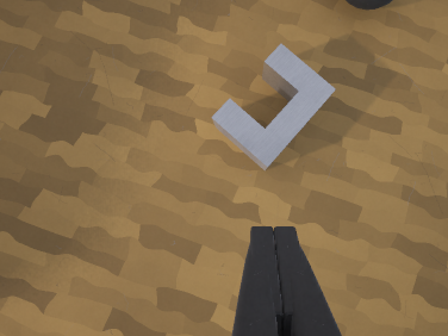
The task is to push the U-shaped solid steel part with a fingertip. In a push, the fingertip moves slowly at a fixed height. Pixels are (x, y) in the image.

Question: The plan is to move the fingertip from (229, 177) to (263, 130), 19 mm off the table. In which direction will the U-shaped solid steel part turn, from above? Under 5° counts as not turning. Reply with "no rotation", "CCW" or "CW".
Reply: no rotation

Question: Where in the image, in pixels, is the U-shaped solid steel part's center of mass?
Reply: (276, 113)

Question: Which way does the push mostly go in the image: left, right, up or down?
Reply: up
